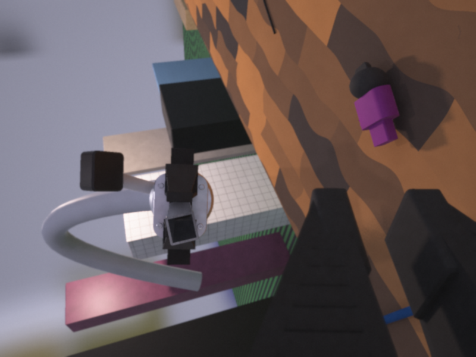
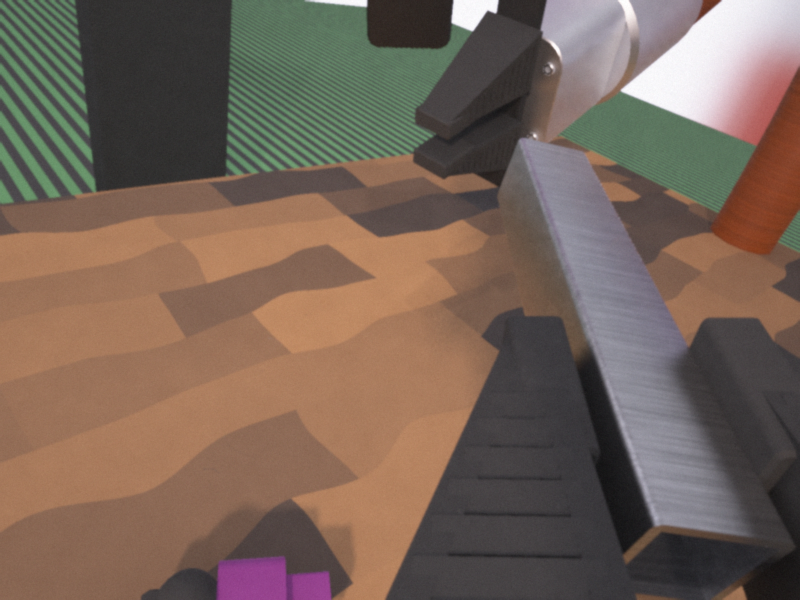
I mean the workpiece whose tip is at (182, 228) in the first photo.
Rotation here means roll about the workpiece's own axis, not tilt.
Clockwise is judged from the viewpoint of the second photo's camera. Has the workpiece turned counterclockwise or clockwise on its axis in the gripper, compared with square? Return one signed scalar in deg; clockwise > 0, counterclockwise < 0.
13.8
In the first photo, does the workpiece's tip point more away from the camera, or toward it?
Toward
